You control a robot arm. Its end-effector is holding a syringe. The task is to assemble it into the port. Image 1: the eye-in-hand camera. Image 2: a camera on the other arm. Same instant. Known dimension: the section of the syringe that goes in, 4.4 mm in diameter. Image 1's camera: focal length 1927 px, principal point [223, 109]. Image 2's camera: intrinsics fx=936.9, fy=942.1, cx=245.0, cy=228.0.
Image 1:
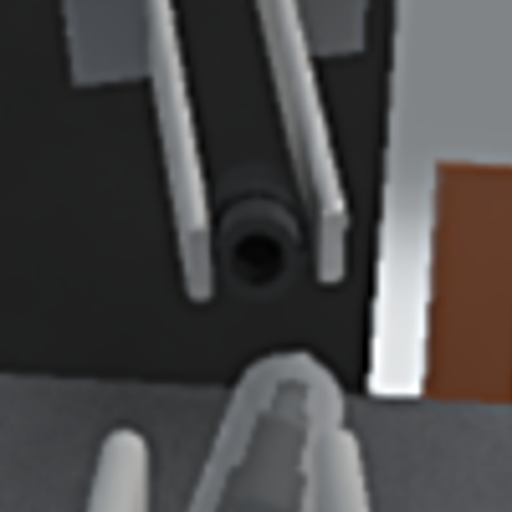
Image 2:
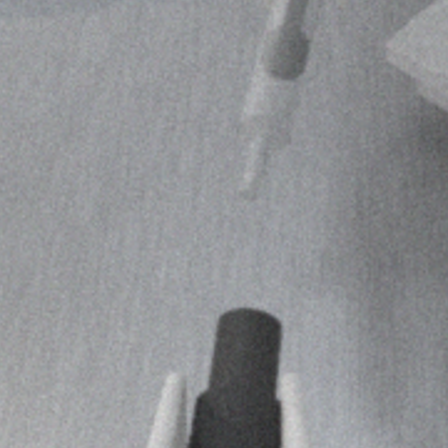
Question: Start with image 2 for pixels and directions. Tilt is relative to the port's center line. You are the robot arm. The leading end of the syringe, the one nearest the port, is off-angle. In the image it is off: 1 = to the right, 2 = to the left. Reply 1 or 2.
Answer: 2
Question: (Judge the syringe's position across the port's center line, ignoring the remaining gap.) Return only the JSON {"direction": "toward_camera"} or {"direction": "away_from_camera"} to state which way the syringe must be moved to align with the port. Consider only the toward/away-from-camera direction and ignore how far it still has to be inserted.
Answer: {"direction": "toward_camera"}
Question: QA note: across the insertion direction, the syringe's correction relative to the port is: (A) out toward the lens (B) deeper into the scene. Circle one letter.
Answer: A
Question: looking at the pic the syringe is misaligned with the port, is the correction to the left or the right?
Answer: to the right
